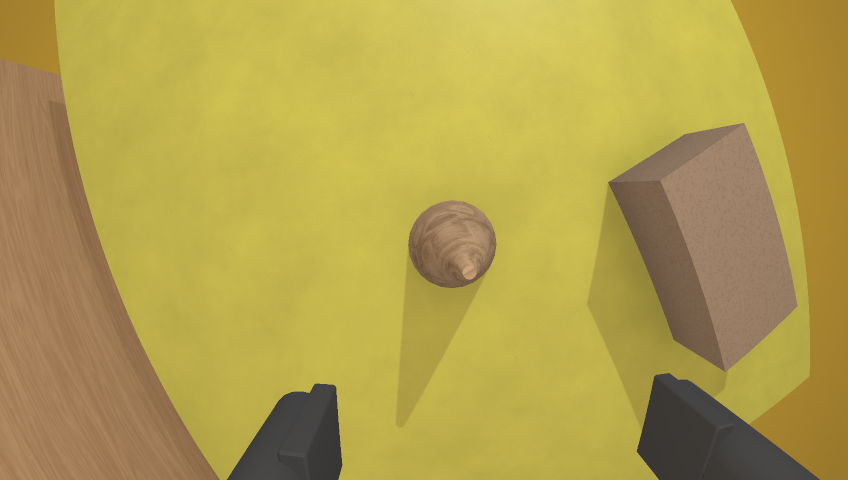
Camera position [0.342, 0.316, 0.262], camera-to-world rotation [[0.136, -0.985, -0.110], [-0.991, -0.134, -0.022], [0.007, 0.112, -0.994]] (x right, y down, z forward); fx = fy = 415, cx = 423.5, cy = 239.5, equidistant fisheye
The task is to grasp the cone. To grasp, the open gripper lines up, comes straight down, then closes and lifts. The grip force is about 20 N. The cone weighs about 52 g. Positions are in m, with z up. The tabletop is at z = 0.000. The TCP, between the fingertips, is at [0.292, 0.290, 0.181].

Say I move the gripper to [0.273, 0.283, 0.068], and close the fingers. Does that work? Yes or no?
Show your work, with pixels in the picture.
Open fingertips: [394, 340] and [541, 339]
Their height above the table: 0.068 m
Way in: clear.
Between the pads: nothing. They close 0.020 m to the side of it.
Answer: No

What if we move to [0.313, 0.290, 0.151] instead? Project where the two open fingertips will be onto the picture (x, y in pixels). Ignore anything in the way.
[364, 308] and [615, 306]

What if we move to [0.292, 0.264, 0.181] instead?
[452, 441] and [717, 411]

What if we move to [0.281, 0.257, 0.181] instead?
[473, 479] and [720, 442]

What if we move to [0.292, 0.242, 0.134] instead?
[509, 369] and [688, 355]

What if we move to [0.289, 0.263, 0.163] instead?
[450, 416] and [684, 395]

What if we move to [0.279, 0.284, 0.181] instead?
[365, 474] and [650, 455]
